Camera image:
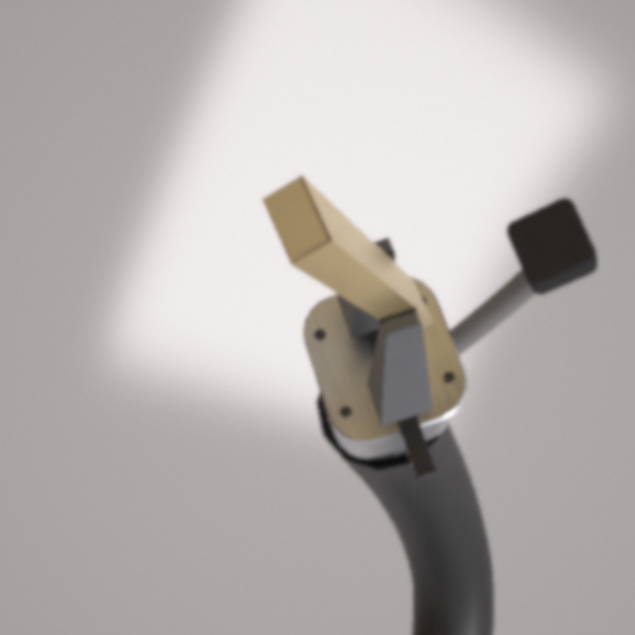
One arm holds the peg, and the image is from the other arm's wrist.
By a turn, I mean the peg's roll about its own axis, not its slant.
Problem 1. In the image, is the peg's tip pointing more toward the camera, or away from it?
Toward
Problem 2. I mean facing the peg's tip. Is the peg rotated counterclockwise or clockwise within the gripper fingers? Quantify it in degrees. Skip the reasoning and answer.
Counterclockwise, 5.3 degrees
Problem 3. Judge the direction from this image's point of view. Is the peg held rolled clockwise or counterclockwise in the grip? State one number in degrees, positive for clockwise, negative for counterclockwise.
-5.3
